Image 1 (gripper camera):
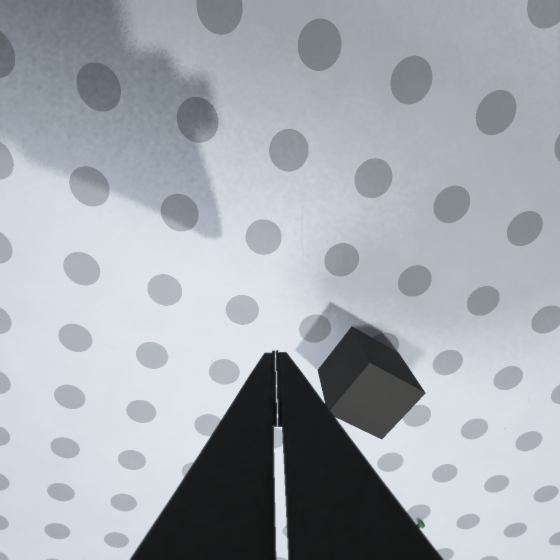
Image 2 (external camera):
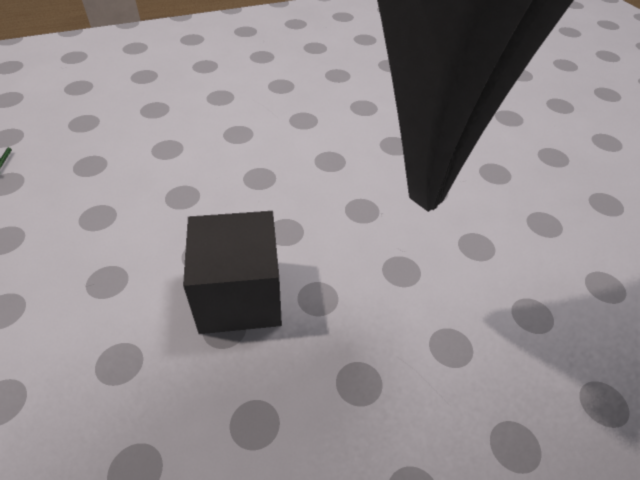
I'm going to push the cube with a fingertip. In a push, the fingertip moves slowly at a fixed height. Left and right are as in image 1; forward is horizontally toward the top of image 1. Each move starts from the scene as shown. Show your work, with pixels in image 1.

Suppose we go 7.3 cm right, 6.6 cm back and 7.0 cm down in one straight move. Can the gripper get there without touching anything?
Path of the gripper's tip: (275, 360) to (384, 379)
Height above the table: 7.1 cm to 0.1 cm
After 6.1 cm, a finger hits the cube at (354, 382).
Answer: No.

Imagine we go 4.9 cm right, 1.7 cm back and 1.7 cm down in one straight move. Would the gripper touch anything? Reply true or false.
Path of the gripper's tip: (275, 360) to (385, 368)
Height above the table: 7.1 cm to 5.4 cm
Nothing is in the way.
Answer: false
